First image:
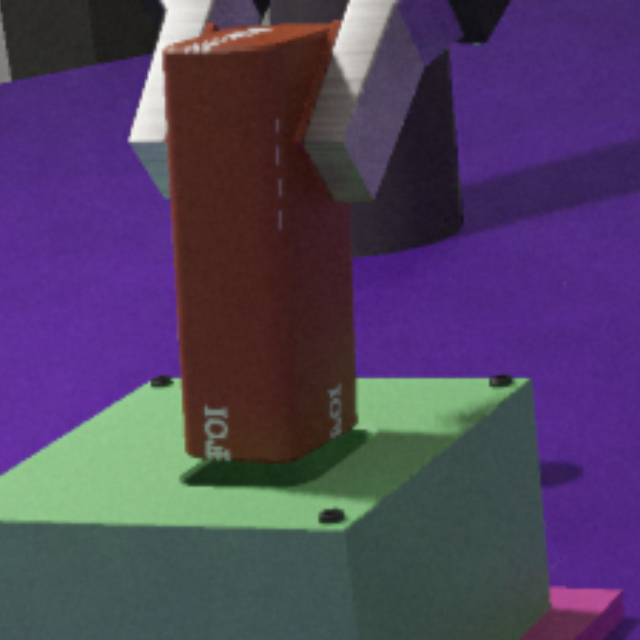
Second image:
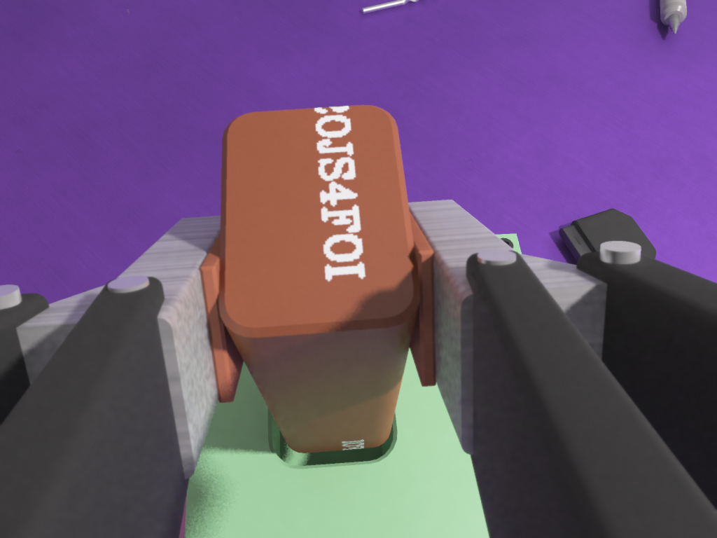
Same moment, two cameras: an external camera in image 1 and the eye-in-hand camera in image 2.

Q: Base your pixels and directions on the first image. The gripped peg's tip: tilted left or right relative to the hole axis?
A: left
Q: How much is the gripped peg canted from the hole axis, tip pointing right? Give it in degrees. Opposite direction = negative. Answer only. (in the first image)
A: -4
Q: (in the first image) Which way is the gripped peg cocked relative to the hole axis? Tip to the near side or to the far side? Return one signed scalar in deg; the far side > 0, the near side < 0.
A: -3
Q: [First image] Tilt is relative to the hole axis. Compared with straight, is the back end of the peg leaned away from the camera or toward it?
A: Away from the camera
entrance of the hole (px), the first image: x=279, y=454
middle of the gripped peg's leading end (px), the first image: x=272, y=441
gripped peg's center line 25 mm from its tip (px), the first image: x=267, y=333
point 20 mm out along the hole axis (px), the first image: x=268, y=370
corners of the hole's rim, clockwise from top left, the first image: x=171, y=484, x=257, y=424, x=384, y=425, x=303, y=487
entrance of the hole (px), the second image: x=329, y=383
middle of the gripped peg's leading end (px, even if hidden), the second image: x=334, y=378
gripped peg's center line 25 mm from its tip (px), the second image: x=330, y=349
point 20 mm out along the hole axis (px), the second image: x=330, y=355
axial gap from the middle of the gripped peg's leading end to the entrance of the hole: 3.3 mm
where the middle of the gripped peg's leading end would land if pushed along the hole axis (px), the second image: x=334, y=382
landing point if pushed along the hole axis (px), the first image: x=274, y=454
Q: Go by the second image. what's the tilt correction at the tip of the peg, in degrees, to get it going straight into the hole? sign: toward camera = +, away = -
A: +5°
